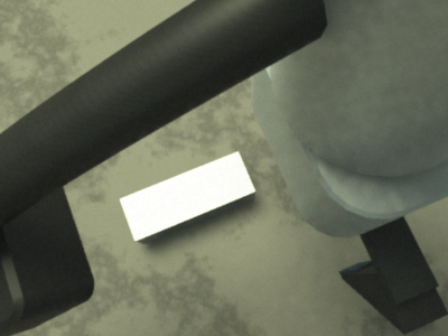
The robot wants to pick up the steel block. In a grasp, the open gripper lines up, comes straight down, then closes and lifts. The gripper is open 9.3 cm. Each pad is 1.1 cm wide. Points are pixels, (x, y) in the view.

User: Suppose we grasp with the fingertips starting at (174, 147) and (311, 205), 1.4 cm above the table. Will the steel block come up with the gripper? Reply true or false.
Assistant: false
